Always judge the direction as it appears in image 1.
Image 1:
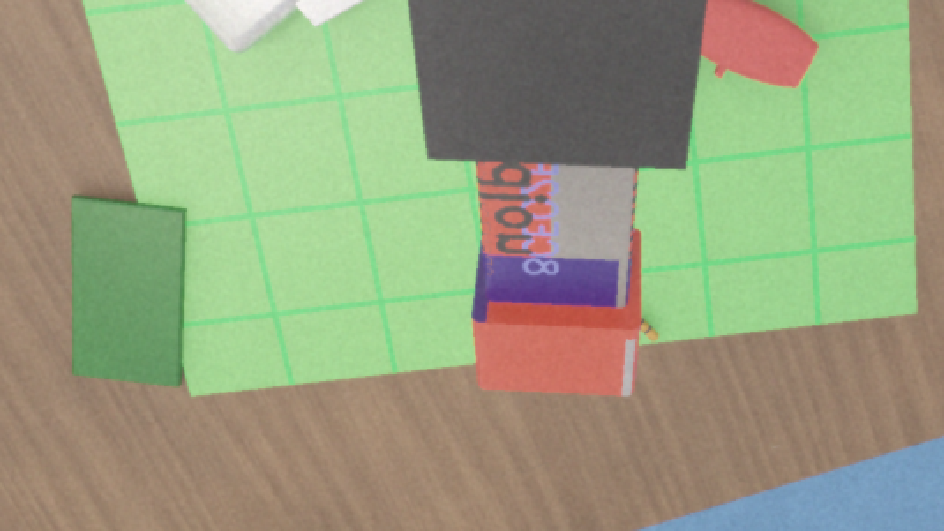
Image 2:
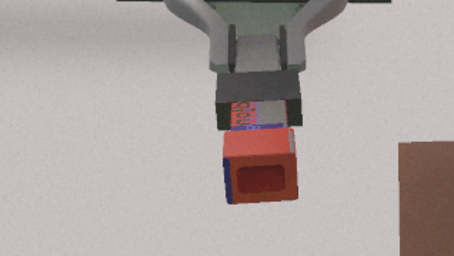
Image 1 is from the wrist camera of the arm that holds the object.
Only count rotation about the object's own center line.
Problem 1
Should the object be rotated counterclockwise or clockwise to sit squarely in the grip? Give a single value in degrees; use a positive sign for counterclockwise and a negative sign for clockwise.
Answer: 3

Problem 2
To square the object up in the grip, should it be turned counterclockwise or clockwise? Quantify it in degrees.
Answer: counterclockwise, 3°
